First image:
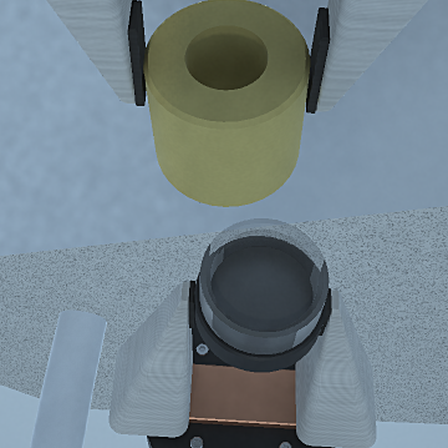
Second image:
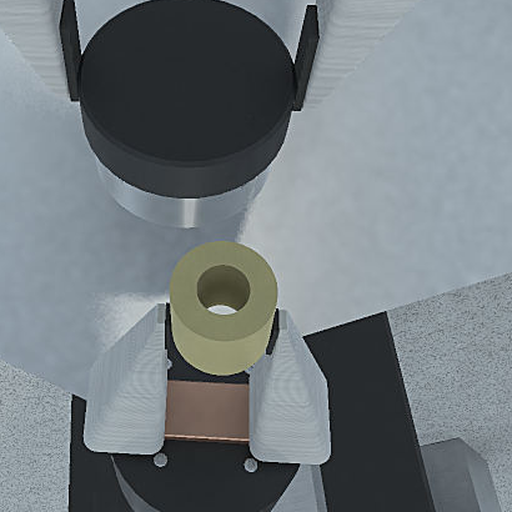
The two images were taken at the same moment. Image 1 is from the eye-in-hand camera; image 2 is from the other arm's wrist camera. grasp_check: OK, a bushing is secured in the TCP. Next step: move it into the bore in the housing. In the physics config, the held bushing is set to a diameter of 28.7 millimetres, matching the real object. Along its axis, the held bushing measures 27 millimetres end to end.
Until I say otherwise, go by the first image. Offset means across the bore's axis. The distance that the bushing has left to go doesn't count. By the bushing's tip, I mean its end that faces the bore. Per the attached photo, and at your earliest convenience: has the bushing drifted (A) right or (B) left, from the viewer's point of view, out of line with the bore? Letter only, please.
B
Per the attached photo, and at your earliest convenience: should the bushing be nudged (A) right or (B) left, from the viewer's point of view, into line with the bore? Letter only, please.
A
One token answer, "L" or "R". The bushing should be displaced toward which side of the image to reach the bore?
R
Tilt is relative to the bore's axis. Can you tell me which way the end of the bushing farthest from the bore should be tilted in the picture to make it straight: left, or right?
Right
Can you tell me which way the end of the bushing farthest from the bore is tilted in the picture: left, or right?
Left
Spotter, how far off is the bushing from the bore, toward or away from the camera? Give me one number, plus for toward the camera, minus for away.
+2.3 mm
